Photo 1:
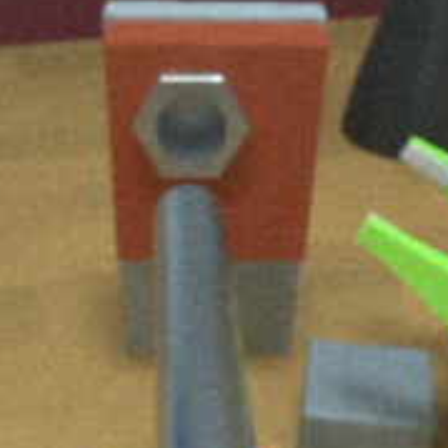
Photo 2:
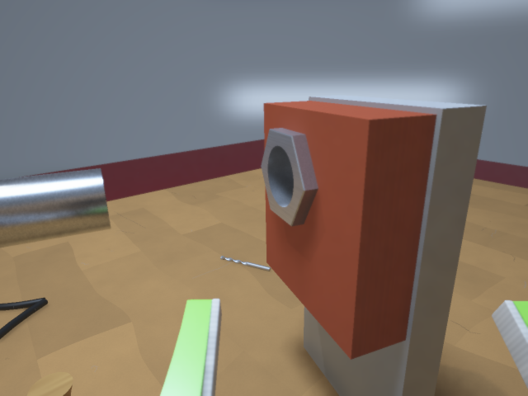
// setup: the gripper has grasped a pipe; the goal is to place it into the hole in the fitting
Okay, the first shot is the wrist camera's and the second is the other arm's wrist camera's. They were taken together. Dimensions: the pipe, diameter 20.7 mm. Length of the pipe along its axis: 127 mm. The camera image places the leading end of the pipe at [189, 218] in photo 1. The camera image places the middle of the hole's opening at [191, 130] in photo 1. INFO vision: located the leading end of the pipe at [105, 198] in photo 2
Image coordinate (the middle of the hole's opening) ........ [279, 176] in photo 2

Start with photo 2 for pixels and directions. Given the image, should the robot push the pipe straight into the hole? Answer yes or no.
No. Tilt the pipe's tail end 2° away from the camera, pivoting on its tip. Then guide it straight in.
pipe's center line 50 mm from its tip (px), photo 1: [196, 314]
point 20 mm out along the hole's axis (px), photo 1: [190, 154]
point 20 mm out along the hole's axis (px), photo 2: [232, 182]
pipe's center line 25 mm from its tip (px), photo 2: [19, 210]
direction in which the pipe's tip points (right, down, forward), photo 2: [0.91, -0.16, 0.39]
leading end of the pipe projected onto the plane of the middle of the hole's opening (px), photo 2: [279, 176]
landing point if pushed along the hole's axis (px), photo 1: [191, 129]
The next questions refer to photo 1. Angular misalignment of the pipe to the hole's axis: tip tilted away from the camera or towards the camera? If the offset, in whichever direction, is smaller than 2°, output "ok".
ok
